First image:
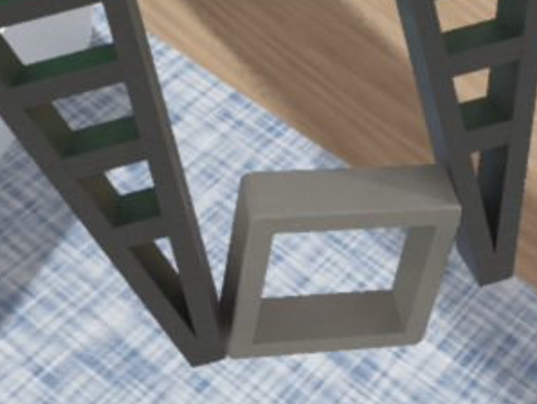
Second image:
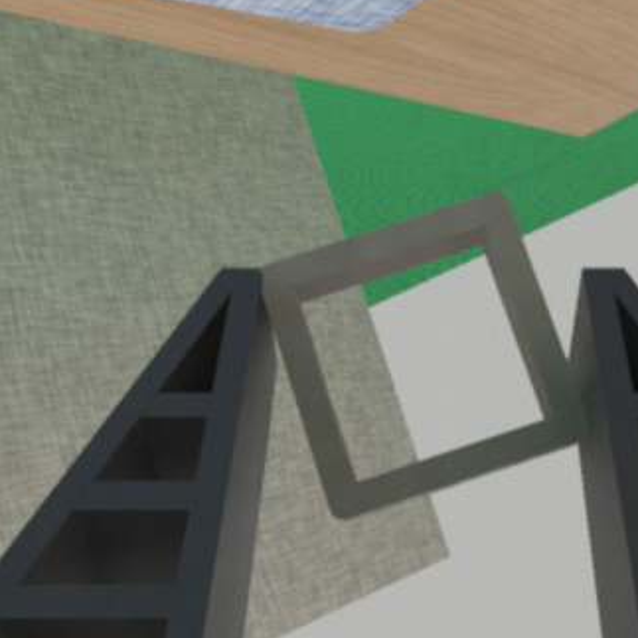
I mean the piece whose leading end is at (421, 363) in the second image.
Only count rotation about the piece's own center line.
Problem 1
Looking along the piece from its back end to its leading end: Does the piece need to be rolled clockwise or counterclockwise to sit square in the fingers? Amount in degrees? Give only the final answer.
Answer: 18° clockwise
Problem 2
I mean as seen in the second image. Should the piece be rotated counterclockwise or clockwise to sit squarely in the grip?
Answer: Clockwise
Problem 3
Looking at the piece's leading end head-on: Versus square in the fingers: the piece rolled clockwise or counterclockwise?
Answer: Clockwise
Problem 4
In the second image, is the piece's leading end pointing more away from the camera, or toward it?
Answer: Away
